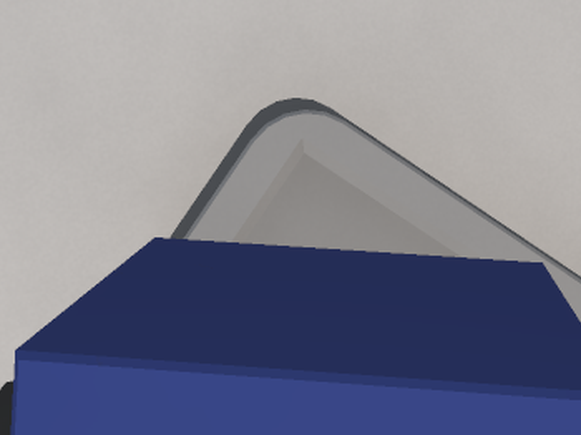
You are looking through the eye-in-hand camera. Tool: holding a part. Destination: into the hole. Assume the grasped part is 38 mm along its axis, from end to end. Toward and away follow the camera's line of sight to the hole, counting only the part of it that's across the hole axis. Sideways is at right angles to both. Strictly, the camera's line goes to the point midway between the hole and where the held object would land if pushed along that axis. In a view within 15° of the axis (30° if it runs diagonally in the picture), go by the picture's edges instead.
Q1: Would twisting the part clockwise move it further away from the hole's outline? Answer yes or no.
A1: No
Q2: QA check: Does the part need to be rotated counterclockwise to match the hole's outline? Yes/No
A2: No
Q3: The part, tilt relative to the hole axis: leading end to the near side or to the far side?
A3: Far side
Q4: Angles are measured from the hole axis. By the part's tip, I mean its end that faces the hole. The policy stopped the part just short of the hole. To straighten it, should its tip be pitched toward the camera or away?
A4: Its tip should be pitched toward the camera.
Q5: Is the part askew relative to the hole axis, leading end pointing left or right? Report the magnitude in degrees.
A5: Right, 10°
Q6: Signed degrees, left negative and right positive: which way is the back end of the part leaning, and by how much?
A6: -10°
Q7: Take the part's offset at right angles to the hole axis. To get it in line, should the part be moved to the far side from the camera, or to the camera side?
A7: To the far side from the camera, 12.0 mm.
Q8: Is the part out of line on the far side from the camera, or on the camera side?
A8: On the camera side, 12.0 mm.
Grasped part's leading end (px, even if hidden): (340, 362)
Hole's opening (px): (374, 309)
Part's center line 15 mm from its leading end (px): (330, 419)
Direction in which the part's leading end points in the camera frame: [0.04, 0.00, 1.00]
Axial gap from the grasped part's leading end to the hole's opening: 40.7 mm
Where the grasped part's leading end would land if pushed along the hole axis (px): (306, 261)
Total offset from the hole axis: 13.8 mm
